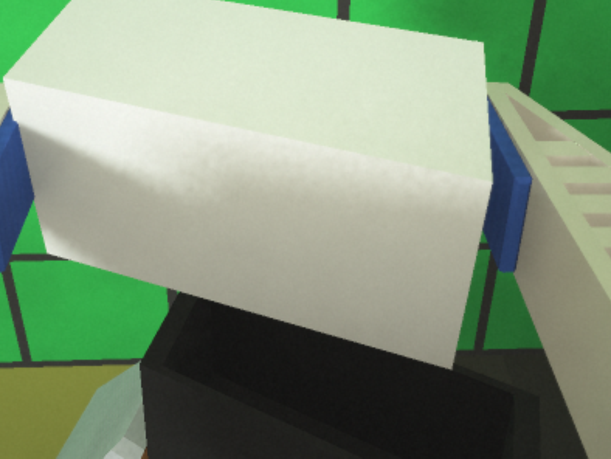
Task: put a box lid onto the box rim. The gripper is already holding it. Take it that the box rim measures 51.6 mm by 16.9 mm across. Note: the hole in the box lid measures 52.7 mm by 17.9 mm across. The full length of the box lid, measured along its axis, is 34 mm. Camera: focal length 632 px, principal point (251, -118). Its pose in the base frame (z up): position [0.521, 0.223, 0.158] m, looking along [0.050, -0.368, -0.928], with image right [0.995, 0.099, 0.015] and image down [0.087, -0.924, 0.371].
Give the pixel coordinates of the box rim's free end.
(334, 379)

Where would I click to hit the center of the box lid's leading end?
(253, 235)

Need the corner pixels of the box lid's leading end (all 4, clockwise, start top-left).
(115, 139), (451, 217), (451, 371), (47, 254)

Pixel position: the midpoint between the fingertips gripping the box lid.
(251, 124)

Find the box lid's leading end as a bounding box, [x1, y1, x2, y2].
[47, 139, 451, 371]

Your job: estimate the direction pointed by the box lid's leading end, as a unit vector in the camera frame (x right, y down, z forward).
[0.02, 0.90, 0.44]

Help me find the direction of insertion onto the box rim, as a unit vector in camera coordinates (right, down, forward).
[0.00, 0.94, 0.33]

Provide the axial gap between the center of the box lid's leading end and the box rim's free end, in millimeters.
13

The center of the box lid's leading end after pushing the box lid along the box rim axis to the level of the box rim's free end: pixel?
(254, 297)

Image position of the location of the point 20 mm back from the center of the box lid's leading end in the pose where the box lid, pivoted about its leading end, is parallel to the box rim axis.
(253, 125)

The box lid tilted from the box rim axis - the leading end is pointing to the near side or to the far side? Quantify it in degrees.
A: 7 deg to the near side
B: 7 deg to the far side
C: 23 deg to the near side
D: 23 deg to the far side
B

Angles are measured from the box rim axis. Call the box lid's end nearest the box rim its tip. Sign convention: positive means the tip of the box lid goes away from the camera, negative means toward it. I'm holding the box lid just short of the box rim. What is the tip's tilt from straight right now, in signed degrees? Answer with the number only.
7

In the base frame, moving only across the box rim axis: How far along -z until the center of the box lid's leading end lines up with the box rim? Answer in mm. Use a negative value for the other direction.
-12

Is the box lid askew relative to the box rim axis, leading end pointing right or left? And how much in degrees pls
0 deg

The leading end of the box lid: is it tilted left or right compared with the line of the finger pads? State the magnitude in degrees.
1 deg right

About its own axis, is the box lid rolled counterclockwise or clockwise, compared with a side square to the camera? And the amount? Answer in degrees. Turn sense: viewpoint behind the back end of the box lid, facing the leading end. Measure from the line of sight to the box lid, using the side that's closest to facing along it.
17 deg clockwise

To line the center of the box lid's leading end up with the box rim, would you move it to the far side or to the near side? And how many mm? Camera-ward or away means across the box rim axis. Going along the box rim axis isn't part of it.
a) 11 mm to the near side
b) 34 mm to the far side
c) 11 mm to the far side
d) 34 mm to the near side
a

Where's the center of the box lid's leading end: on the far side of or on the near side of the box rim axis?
Far side

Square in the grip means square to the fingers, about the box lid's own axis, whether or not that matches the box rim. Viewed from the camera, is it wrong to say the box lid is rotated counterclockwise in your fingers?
Yes

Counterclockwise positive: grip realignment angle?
+16°

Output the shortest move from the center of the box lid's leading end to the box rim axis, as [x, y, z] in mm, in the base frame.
[10.7, 1.6, 11.9]

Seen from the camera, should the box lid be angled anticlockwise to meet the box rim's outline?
No

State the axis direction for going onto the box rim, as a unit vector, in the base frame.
[0.10, -0.99, 0.04]

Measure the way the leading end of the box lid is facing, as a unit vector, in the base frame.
[0.12, -0.99, -0.08]
